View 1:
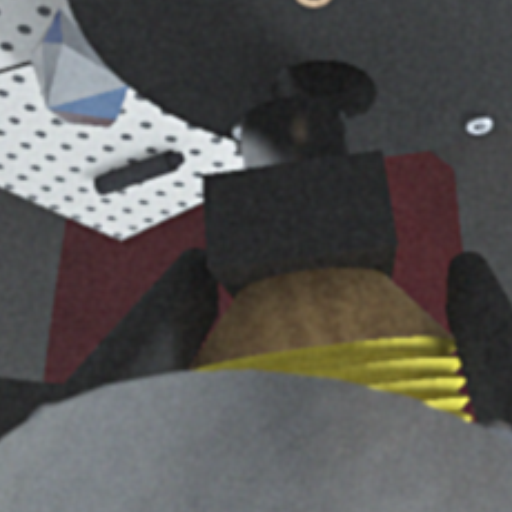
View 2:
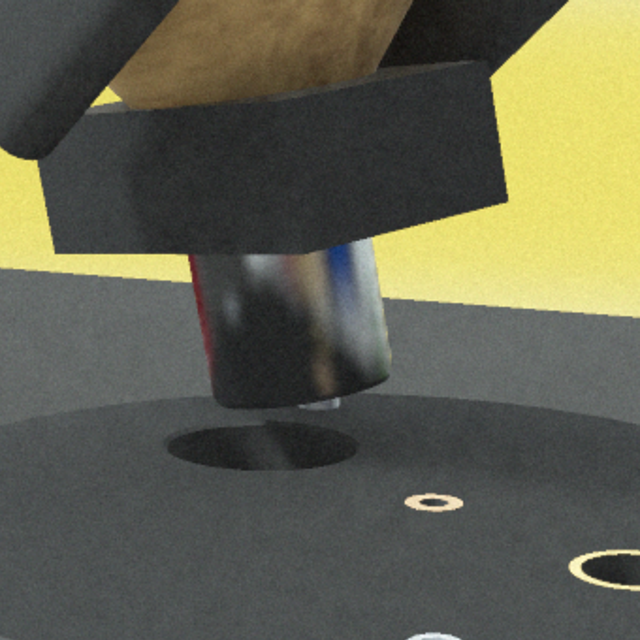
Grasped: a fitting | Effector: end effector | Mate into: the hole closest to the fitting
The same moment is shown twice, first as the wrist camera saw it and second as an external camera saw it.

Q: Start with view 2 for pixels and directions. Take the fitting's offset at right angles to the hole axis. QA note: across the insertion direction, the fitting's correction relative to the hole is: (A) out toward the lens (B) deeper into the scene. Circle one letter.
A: A
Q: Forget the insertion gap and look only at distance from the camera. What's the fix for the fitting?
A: Move it toward the camera.
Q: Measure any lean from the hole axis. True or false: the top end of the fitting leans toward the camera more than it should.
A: False
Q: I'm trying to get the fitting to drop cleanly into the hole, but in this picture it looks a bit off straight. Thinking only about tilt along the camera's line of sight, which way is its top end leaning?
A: Away from the camera
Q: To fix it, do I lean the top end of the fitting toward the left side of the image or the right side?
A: Right side
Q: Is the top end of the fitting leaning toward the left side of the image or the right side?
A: Left side
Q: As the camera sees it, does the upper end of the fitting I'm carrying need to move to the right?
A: Yes
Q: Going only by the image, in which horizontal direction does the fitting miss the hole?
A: Rightward
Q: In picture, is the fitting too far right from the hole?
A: Yes
